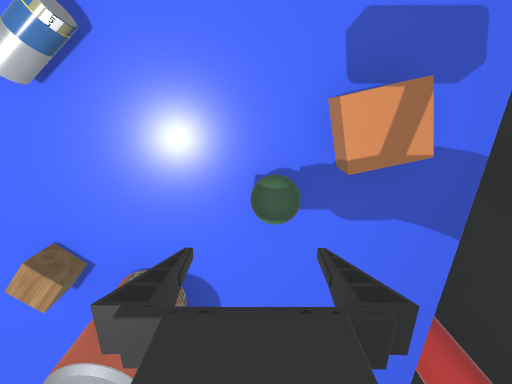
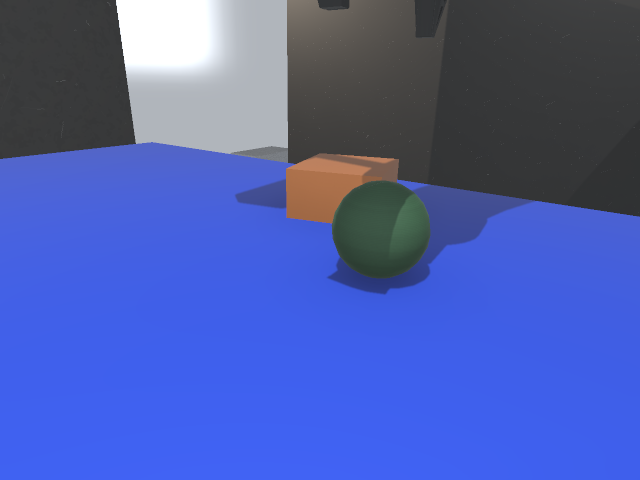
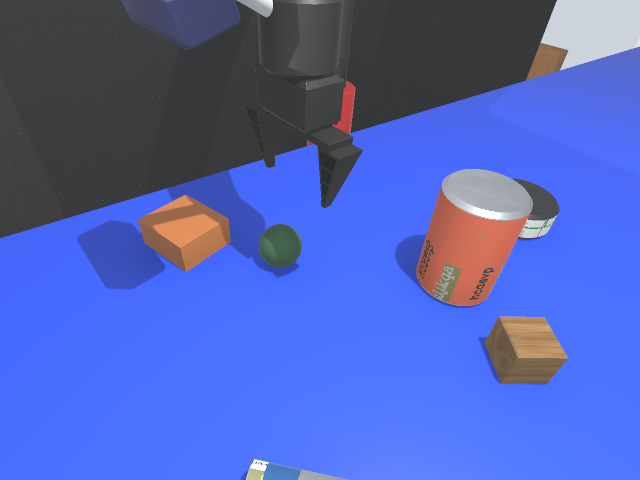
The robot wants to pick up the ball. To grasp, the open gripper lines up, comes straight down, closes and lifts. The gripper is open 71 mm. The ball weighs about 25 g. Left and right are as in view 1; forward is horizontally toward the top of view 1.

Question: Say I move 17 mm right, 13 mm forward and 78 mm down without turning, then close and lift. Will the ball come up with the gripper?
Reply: Yes.

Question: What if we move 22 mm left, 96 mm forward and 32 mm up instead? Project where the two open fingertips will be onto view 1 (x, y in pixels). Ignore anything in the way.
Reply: [85, 53] and [295, 54]

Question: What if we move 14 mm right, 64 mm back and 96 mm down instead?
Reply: [234, 257] and [304, 257]

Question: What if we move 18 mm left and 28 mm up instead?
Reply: [141, 284] and [293, 285]

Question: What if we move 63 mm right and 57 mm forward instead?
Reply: [309, 153] and [449, 154]
